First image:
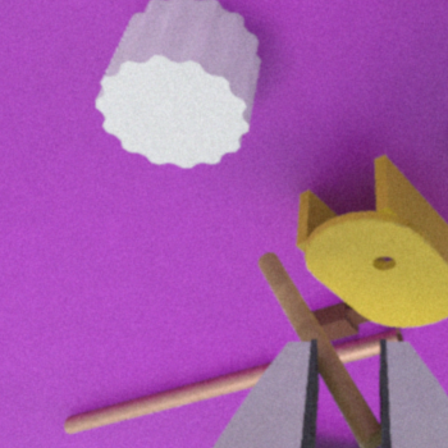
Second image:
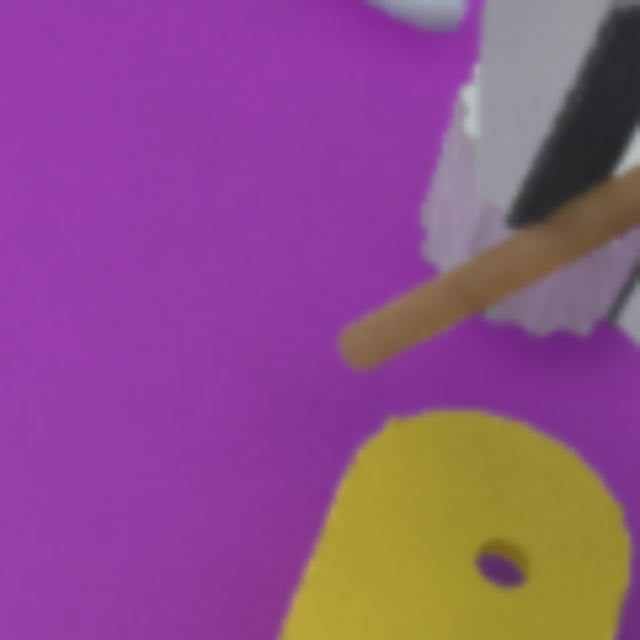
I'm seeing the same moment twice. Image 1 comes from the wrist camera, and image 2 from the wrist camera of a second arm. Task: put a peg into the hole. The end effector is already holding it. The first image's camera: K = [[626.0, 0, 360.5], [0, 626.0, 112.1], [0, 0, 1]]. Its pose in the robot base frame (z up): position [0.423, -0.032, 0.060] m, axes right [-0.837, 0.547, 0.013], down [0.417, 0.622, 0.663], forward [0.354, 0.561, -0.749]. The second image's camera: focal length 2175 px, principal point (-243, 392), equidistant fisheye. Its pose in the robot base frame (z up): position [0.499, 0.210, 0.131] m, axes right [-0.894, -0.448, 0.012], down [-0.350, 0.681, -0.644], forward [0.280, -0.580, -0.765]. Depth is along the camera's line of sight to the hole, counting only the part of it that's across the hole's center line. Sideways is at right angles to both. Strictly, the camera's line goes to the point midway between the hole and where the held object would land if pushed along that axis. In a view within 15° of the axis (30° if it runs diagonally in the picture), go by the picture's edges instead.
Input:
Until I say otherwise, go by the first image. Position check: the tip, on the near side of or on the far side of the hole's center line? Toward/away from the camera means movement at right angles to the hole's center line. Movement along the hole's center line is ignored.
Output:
Near side

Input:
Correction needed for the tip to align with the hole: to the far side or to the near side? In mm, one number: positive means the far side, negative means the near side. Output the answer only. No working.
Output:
2

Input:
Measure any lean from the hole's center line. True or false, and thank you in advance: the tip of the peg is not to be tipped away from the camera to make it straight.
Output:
True

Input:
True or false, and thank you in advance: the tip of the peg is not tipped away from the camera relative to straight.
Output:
False

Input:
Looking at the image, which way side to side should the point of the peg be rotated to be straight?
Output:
Right

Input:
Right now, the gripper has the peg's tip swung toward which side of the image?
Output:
Left
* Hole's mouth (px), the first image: (384, 263)
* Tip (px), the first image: (267, 259)
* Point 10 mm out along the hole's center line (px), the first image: (386, 300)
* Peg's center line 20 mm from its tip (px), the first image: (302, 320)
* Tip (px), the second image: (355, 349)
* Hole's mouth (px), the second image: (503, 563)
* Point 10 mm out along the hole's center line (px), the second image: (534, 498)
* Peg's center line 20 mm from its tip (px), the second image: (483, 280)
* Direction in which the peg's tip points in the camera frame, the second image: [-0.38, 0.30, 0.87]
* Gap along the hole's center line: 1 mm
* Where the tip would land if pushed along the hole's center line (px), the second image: (353, 357)
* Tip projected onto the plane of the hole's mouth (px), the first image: (267, 255)

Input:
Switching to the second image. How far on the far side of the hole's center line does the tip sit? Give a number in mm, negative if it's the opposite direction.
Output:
18

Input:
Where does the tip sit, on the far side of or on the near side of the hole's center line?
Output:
Far side
